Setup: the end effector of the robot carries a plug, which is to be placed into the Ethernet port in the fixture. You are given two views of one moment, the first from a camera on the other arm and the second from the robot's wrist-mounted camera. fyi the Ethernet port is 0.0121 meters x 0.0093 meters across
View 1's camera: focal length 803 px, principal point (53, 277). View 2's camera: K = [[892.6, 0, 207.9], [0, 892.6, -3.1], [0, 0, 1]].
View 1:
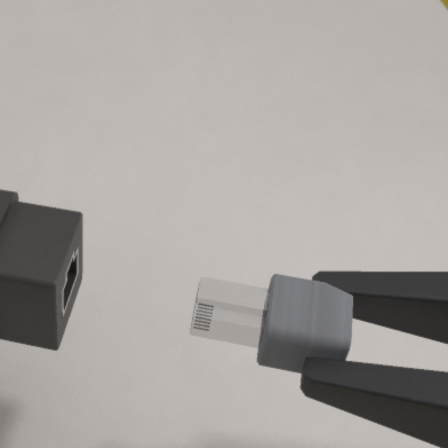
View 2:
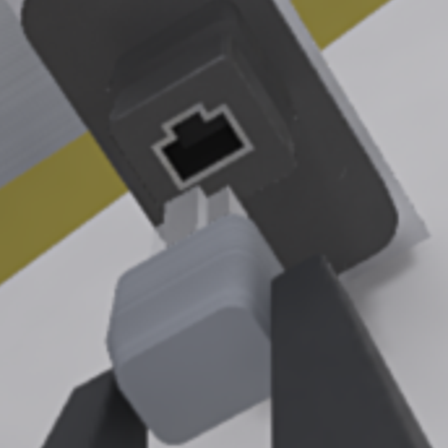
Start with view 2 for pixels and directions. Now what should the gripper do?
It's lined up and straight, so guide it straight in.
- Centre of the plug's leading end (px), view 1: (195, 305)
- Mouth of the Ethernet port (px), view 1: (70, 282)
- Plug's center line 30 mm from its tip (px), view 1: (335, 331)
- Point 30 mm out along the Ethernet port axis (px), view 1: (202, 307)
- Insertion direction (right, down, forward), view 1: [-0.96, -0.18, 0.20]
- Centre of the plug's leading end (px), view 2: (203, 226)
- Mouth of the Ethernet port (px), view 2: (202, 147)
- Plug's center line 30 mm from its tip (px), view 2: (202, 364)
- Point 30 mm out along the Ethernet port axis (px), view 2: (201, 232)
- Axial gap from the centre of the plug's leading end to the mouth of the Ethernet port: 28.3 mm
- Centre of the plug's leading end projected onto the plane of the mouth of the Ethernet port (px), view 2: (204, 147)
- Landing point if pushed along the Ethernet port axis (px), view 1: (70, 281)
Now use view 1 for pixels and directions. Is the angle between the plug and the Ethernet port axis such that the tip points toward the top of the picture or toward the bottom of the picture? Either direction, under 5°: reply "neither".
neither
